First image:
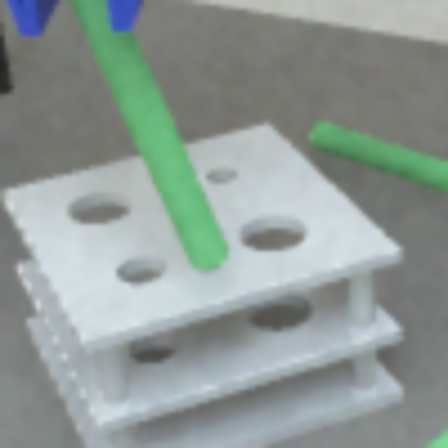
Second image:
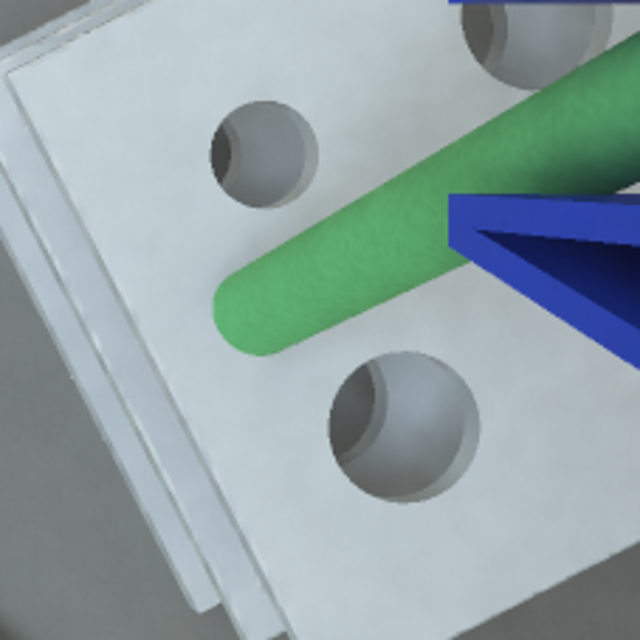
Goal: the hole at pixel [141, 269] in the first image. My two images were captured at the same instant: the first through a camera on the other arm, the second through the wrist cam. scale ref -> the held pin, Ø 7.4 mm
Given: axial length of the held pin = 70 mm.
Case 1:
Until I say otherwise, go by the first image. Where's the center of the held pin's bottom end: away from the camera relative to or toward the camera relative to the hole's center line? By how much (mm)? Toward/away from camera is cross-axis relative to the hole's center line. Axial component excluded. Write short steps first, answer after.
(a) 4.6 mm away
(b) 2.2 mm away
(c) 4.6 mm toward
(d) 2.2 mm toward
The first image: tip at (213, 263), hole at (141, 269)
The second image: tip at (249, 315), hole at (264, 154)
Let g be the gap along the axis, d the offset away from the first image's camera, and s the offset to the right in the first image
s ≈ 12.9 mm
In the first image it looks -0.5 mm out along the axis: 0.85 g + 0.53 d - 0.02 s = -0.5
In the second image it looks -1.0 mm out along the axis: 0.36 g + 0.92 d + 0.18 s = -1.0
Solving: g = 2.6 mm, d = -4.6 mm
Final answer: c

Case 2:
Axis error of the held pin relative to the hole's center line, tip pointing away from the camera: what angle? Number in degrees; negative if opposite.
-6

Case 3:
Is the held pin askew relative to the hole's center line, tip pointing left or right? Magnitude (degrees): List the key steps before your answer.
Tip at (213, 263)
30 mm back along its center line: (146, 116)
If it were straight, that would be at (197, 110)
The difference has a component of 50.6 px left
At about 5.99 px/mm, that's 50.6 / 5.99 = 8.4 mm
Its rear end leans asin(8.4 / 30) = 16° that way, so its tip points right
Final answer: right, 16 degrees
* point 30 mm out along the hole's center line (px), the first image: (121, 121)
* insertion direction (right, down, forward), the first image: [0.09, 0.85, 0.52]
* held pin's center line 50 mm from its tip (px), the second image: (583, 138)
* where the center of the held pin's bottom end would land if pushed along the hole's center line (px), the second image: (238, 313)
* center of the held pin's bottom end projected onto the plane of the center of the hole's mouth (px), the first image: (214, 275)
